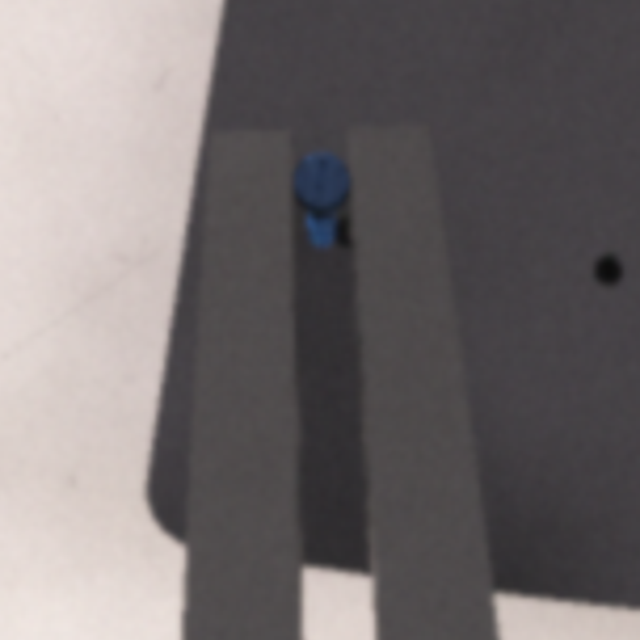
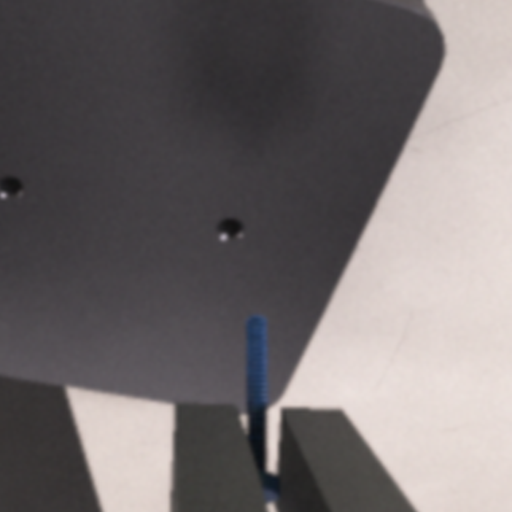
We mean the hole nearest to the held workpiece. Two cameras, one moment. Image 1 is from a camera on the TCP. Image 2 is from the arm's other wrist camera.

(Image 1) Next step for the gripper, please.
Tilt the held workpiece's rear end 10° down in the image, pivoting on its leading end. Move the held workpiece 3.2 mm right and 0.8 mm up in the image. Then guide it straight in.
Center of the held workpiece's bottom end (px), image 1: [321, 234]
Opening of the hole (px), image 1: [347, 231]
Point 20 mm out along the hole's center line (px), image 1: [350, 227]
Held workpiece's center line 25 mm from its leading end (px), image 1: [321, 183]
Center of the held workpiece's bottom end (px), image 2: [256, 320]
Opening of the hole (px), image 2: [230, 229]
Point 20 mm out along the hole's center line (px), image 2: [232, 325]
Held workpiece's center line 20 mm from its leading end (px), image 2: [257, 452]
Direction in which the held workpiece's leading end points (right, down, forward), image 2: [0.04, -0.84, 0.55]
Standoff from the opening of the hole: 19.6 mm
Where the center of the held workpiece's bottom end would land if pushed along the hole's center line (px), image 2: [251, 227]
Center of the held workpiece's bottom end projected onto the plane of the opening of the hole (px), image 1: [322, 237]
